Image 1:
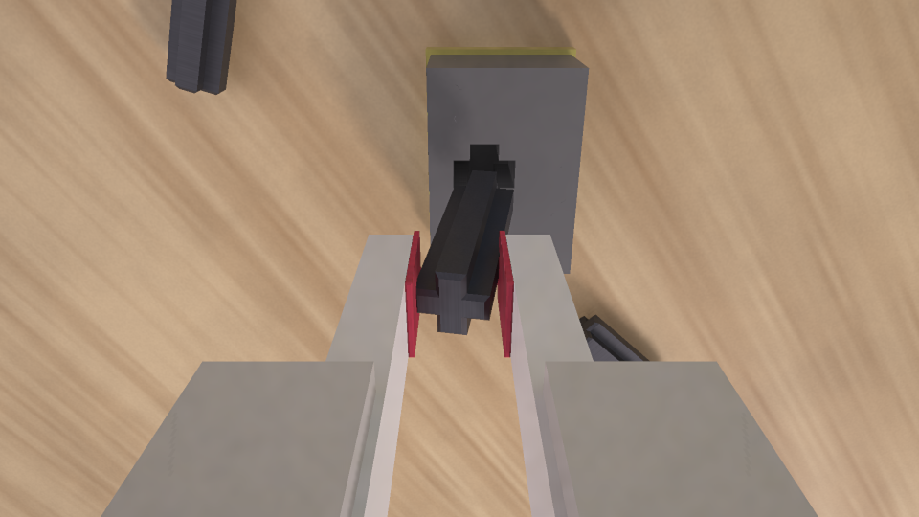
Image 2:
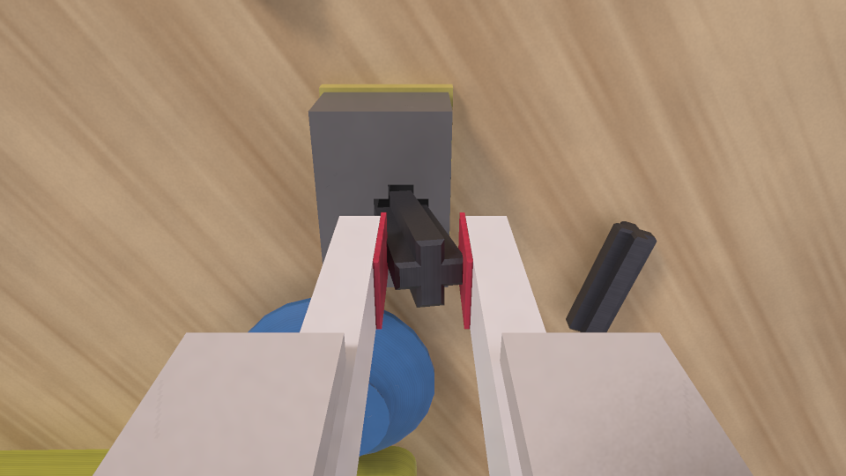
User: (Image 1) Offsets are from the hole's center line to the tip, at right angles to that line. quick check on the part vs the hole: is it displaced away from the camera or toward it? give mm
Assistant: away from the camera, 2 mm
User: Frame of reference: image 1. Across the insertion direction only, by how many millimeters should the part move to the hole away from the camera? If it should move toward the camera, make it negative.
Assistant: -2 mm
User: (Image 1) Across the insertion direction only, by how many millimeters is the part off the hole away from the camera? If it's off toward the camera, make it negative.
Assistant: +2 mm
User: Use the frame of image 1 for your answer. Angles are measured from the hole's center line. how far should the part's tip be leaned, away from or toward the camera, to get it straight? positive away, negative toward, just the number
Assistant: +7°
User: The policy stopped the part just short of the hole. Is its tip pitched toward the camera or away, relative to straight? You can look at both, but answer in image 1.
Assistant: Its tip is pitched toward the camera.
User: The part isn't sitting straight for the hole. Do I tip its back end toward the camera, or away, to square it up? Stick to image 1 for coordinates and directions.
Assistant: Toward
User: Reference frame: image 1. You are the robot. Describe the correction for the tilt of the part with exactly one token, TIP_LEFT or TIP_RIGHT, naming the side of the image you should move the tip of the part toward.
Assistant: TIP_LEFT
